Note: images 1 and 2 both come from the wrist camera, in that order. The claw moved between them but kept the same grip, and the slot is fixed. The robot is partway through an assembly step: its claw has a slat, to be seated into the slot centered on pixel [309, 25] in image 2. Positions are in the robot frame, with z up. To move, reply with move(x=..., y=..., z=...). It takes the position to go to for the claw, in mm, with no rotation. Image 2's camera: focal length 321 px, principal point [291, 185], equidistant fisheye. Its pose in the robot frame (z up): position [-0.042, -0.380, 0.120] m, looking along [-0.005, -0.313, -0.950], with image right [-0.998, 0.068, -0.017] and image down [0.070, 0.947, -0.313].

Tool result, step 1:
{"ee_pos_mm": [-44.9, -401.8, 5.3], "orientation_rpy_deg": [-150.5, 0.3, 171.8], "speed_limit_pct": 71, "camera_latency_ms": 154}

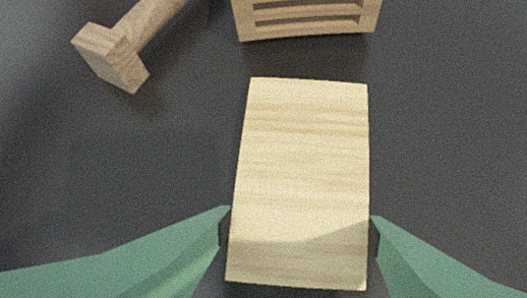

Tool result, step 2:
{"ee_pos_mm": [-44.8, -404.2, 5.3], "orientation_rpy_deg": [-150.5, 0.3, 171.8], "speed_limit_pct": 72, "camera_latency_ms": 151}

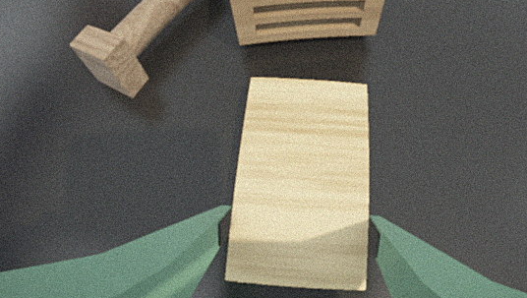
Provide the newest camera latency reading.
151 ms
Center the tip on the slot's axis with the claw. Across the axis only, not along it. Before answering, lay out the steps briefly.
Now at [-44.8, -404.2, 5.3]
Move by [-4.6, -0.2, 3.8]
x: -44.8 - 4.6 = -49.4
y: -404.2 - 0.2 = -404.4
z: 5.3 + 3.8 = 9.1
Answer: move(x=-49.4, y=-404.4, z=9.1)
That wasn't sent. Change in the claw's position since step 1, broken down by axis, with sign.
[0.1, -2.4, 0.0]
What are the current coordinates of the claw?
[-44.8, -404.2, 5.3]
